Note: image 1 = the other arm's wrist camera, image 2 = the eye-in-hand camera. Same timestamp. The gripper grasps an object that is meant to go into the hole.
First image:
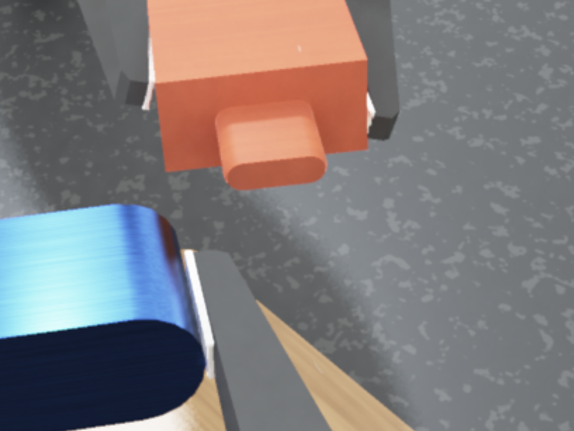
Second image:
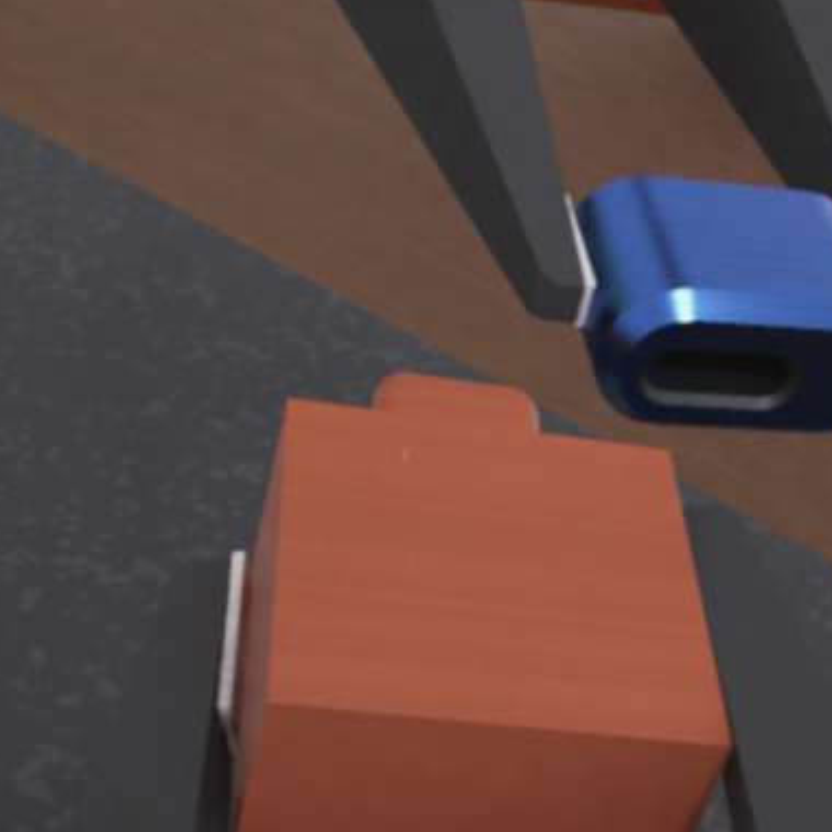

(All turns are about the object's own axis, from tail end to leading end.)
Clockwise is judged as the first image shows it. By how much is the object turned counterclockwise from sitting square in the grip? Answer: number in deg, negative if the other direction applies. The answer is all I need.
17
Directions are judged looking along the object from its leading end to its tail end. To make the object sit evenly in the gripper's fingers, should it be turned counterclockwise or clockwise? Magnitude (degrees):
clockwise, 17°
